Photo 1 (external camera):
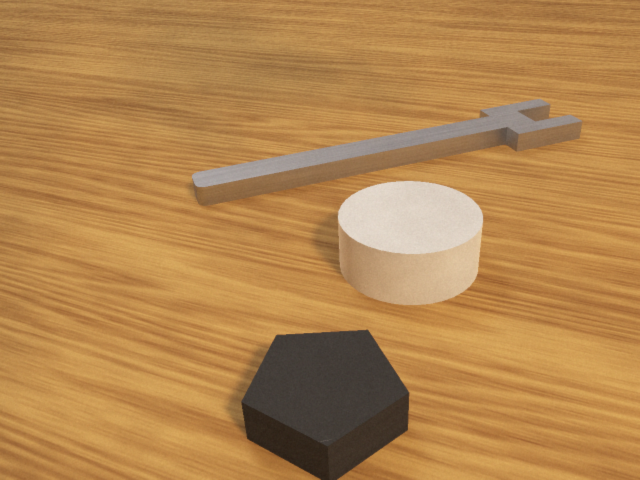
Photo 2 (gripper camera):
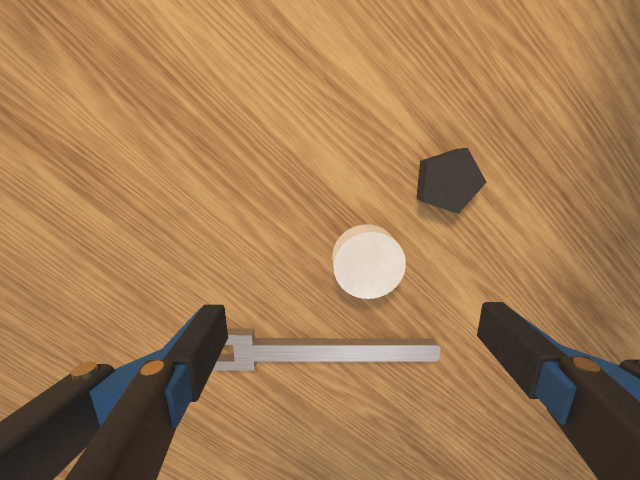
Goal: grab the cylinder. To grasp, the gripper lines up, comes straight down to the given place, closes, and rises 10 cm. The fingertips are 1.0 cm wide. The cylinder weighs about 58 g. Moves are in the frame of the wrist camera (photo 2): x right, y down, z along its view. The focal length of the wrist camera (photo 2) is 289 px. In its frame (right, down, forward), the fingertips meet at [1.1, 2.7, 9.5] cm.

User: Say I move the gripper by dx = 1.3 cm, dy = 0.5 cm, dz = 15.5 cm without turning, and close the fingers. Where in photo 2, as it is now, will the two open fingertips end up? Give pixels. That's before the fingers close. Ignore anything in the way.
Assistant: [299, 276] and [395, 275]

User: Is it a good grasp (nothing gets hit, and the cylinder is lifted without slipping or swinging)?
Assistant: No

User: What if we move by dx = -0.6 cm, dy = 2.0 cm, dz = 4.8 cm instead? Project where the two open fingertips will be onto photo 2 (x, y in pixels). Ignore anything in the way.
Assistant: [246, 334] and [413, 332]

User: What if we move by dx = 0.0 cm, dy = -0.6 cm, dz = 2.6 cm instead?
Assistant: [246, 290] and [444, 288]

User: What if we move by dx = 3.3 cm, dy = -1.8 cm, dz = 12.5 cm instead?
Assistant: [322, 251] and [431, 250]

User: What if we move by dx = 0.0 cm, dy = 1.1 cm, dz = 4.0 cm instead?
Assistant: [254, 322] and [432, 320]

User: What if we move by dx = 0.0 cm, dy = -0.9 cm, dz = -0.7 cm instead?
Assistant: [219, 298] and [491, 296]

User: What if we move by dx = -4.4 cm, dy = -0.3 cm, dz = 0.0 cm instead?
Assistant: [94, 312] and [345, 309]

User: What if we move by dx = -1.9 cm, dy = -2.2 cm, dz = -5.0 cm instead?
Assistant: [4, 270] and [531, 265]

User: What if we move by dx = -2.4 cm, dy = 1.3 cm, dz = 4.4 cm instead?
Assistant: [207, 324] and [379, 322]
